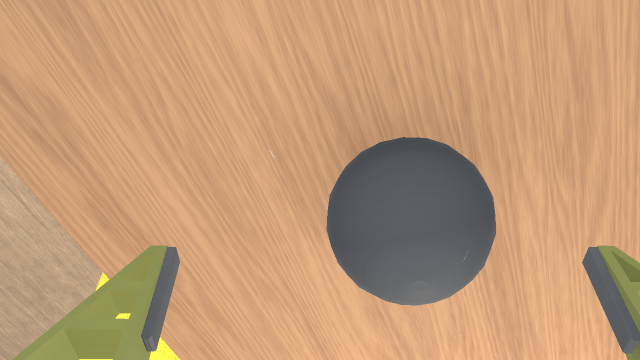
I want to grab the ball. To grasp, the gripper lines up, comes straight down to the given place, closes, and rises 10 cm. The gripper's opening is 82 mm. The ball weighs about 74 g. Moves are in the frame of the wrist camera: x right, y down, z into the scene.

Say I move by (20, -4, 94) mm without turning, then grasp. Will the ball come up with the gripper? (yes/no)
yes

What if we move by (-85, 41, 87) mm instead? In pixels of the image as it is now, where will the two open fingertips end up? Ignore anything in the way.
(2, 335) and (229, 335)

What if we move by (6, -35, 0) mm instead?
(207, 82) and (613, 80)
